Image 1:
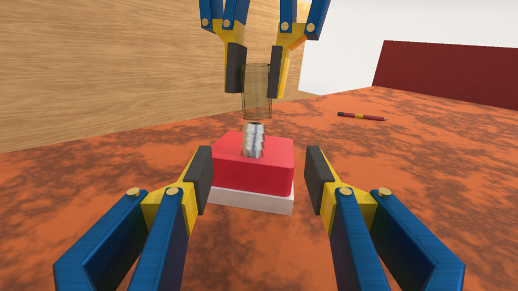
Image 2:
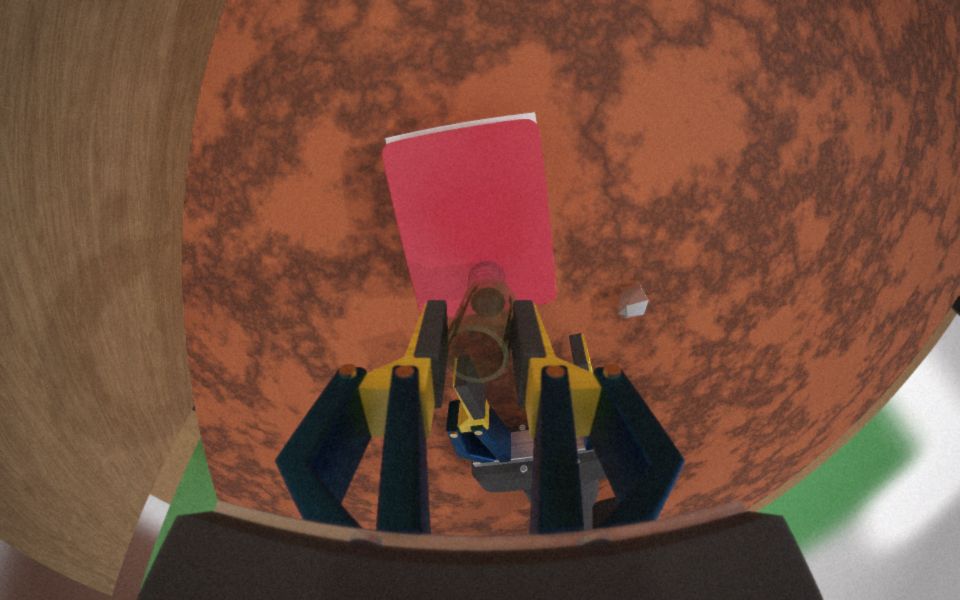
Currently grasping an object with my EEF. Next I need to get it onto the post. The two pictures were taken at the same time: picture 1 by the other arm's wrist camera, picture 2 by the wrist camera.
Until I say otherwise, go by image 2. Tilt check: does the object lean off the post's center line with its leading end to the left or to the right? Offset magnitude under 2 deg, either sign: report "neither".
Right

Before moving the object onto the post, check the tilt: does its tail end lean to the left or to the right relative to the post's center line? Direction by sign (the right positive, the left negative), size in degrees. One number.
-8.8

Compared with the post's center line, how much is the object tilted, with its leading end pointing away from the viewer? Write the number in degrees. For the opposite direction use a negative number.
1.5

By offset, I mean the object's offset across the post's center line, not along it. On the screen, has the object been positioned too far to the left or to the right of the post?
It has been positioned too far to the right.

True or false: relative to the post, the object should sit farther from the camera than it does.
True

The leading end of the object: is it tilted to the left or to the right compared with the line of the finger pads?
Right

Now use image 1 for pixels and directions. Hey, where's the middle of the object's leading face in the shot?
(257, 118)

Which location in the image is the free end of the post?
(255, 123)

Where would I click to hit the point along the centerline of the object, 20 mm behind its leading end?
(256, 89)

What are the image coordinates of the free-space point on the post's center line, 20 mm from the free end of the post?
(258, 94)

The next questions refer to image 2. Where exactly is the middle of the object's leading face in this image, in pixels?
(490, 303)

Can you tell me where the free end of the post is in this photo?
(487, 302)

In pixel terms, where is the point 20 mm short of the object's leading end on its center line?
(482, 329)

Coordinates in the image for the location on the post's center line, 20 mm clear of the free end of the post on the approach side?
(488, 329)

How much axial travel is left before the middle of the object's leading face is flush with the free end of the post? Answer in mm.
3.5 mm

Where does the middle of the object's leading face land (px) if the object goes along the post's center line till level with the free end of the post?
(489, 299)

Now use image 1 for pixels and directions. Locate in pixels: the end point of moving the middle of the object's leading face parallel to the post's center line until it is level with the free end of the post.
(256, 122)

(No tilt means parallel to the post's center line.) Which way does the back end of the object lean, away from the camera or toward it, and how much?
Away from the camera, 3.4 degrees.

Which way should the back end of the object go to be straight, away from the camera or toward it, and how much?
Toward the camera, 3.4 degrees.
